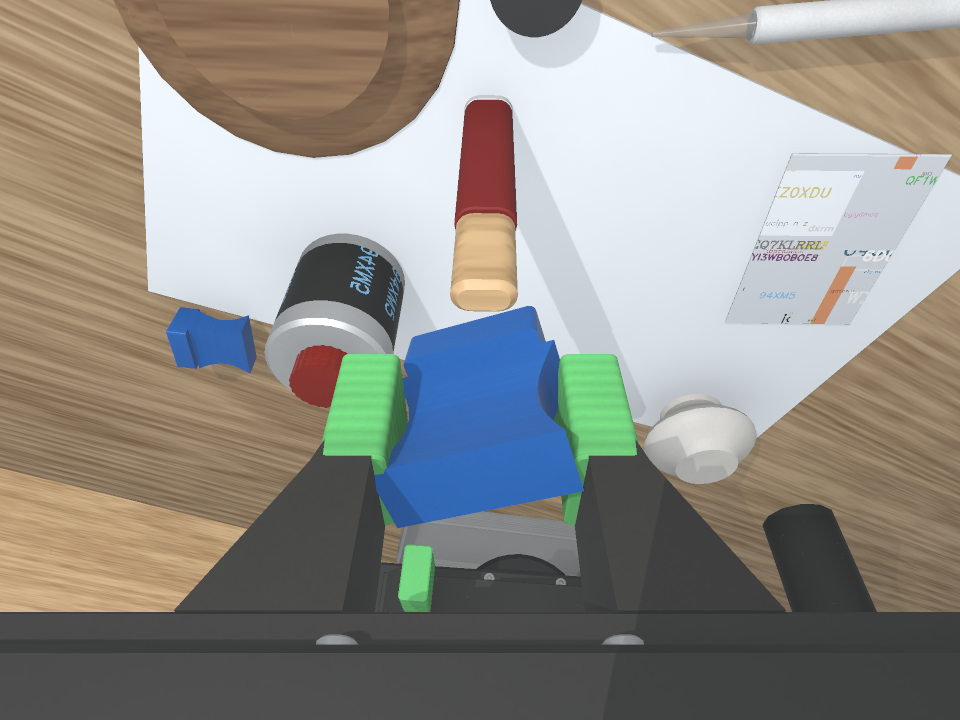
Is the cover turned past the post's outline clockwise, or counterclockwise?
counterclockwise
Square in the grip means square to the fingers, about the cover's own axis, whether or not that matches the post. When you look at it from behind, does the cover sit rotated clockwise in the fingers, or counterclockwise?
counterclockwise
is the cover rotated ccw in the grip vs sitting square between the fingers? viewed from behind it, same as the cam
yes
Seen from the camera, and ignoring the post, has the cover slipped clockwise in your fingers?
No
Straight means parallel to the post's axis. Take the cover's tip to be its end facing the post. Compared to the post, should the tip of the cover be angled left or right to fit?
Left.
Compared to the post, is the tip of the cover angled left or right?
Right.
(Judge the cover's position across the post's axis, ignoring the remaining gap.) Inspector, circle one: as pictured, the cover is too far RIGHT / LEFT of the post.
Right
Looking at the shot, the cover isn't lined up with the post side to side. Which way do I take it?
Left
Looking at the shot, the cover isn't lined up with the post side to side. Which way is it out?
Right
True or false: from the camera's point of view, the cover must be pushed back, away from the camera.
True
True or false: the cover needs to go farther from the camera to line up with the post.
True
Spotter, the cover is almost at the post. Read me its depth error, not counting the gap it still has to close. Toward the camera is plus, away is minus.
+9.0 mm
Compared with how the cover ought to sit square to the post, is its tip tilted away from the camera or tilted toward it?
Away from the camera
